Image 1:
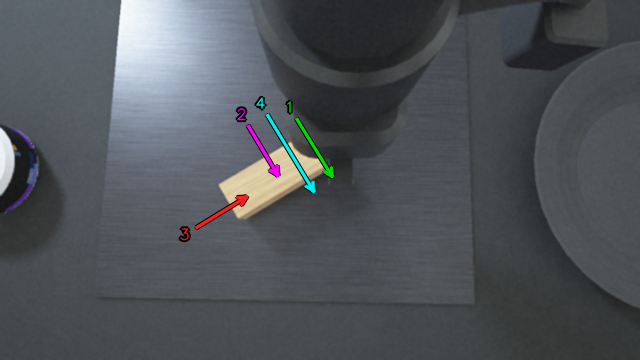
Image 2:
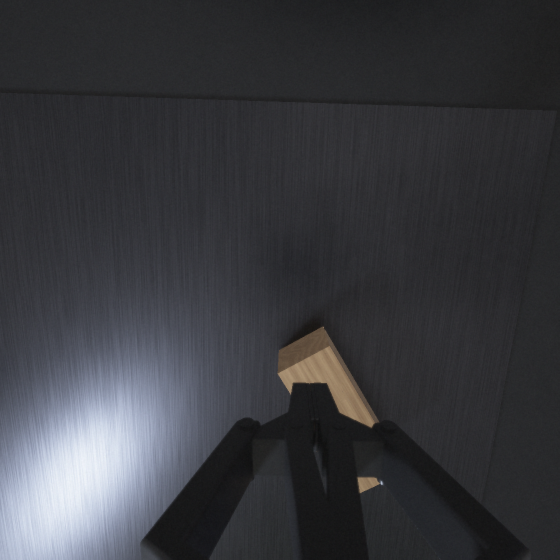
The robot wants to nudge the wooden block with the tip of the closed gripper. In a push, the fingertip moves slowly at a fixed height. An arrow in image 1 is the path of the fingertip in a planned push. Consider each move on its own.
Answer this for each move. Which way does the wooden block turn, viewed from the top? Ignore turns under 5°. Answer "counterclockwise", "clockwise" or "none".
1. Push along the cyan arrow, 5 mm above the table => clockwise
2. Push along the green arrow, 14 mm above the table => clockwise
